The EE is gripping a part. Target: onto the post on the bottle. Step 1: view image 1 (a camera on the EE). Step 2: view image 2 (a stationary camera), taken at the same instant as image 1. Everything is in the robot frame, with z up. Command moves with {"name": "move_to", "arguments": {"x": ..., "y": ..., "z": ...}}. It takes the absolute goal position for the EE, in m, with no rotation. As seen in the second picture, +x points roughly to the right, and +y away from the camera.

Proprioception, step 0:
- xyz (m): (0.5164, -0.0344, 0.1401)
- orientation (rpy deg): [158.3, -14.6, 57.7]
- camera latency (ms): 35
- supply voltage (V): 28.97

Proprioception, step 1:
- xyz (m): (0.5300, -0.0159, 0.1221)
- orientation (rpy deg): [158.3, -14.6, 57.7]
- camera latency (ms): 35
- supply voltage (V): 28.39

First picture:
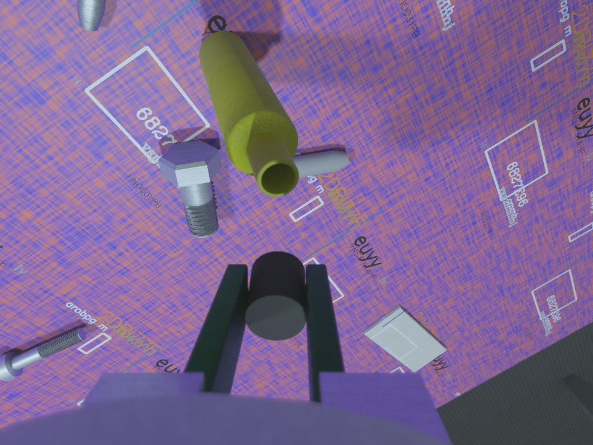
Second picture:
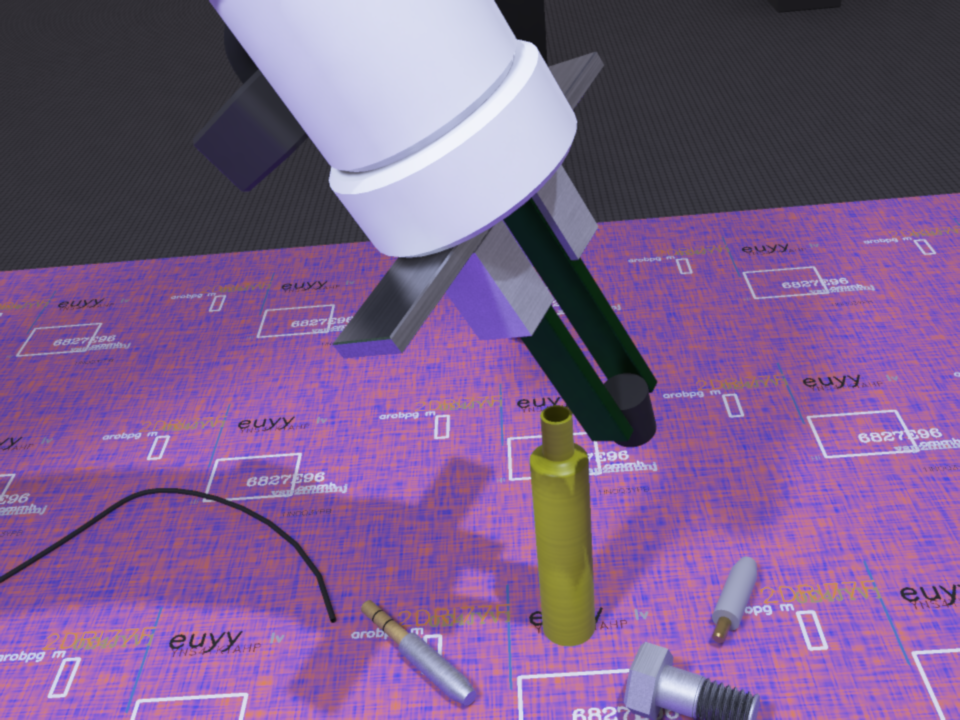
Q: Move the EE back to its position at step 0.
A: {"name": "move_to", "arguments": {"x": 0.5164, "y": -0.0344, "z": 0.1401}}
